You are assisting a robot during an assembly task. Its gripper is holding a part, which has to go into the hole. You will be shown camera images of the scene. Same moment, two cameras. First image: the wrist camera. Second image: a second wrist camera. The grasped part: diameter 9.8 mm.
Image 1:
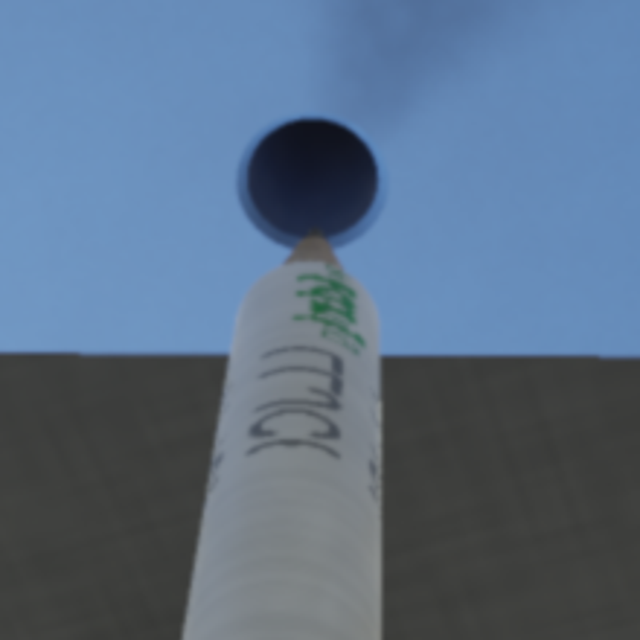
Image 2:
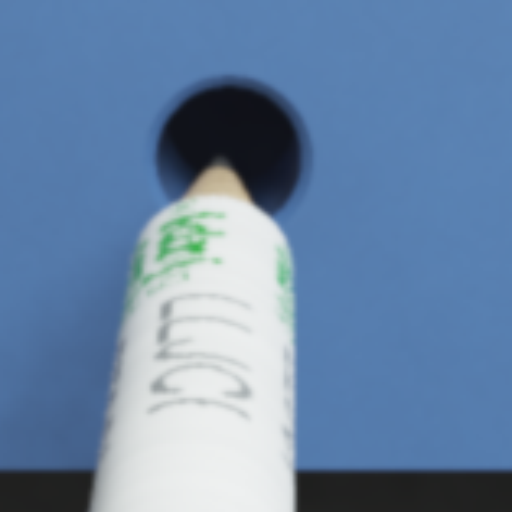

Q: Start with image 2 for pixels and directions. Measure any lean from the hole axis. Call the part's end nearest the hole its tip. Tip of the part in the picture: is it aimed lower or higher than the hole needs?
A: higher

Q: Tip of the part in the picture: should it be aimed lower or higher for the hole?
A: lower

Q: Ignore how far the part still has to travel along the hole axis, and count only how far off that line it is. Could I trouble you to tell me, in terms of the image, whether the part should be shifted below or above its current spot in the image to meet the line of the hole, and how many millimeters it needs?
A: Below, 1 mm
